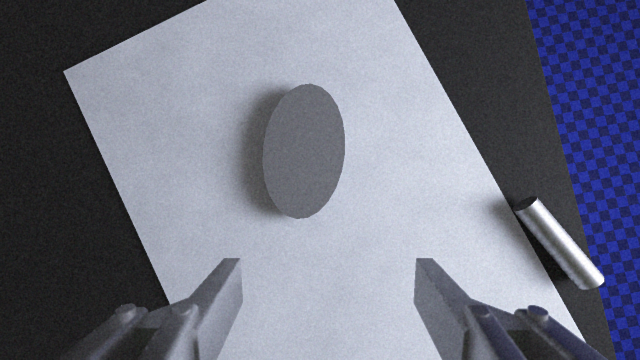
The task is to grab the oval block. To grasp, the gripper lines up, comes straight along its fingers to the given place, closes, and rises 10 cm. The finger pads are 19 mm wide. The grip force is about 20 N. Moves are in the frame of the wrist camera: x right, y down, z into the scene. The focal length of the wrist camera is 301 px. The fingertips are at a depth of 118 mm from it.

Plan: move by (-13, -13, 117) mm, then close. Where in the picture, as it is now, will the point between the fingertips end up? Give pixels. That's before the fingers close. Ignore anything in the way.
(307, 213)

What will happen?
It slips out as the fingers close.

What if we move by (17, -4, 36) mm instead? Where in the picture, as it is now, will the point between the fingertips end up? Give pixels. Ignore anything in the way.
(358, 249)

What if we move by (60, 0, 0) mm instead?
(479, 280)

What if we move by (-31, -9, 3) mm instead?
(249, 256)

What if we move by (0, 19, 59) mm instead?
(325, 279)

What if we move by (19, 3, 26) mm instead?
(365, 269)

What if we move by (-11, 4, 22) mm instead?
(303, 273)

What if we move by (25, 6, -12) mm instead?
(399, 308)

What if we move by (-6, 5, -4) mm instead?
(312, 297)
